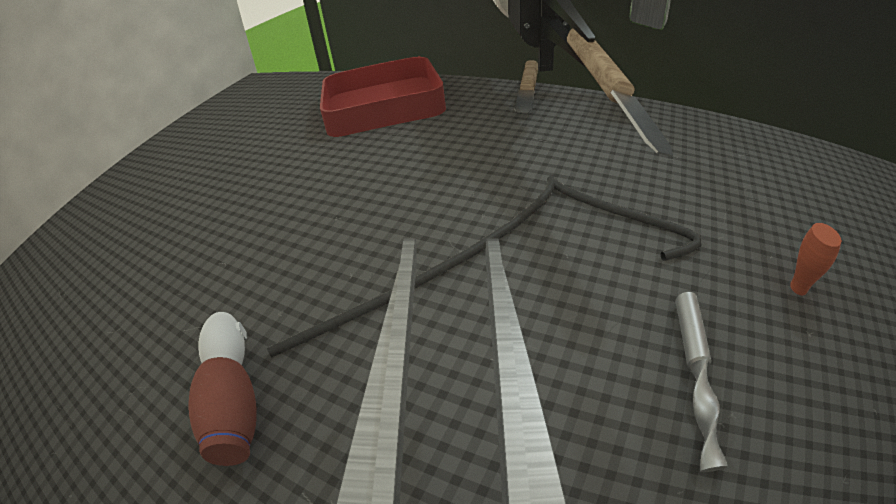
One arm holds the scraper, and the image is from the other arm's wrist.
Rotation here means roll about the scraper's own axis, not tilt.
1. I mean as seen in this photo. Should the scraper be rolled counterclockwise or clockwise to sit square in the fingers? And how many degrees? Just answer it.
20 deg counterclockwise
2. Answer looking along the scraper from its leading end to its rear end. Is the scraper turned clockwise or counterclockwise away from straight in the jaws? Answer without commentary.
Clockwise
